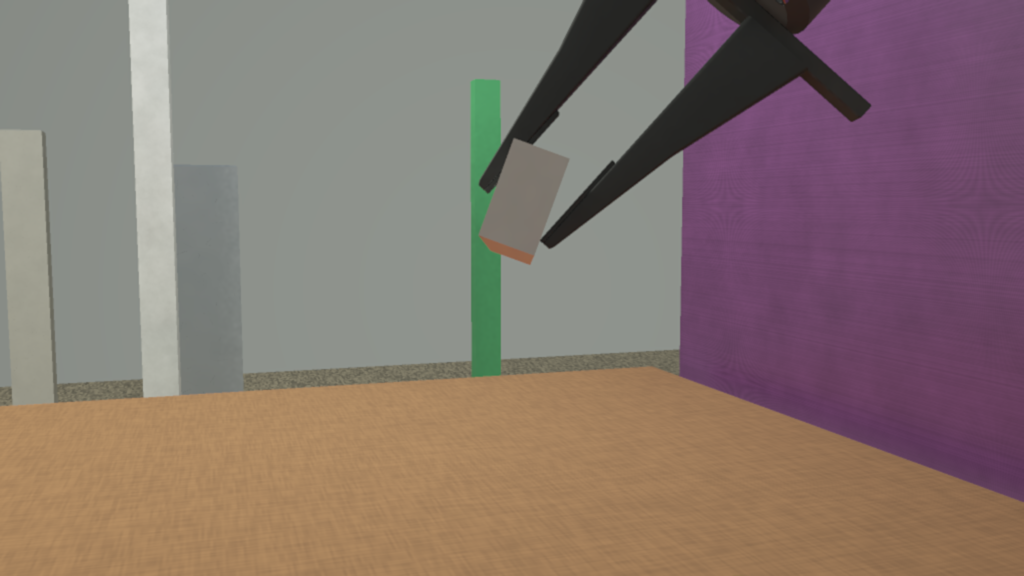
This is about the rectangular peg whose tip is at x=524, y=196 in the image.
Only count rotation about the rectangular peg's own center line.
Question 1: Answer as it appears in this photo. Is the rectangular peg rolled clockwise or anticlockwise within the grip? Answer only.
Anticlockwise
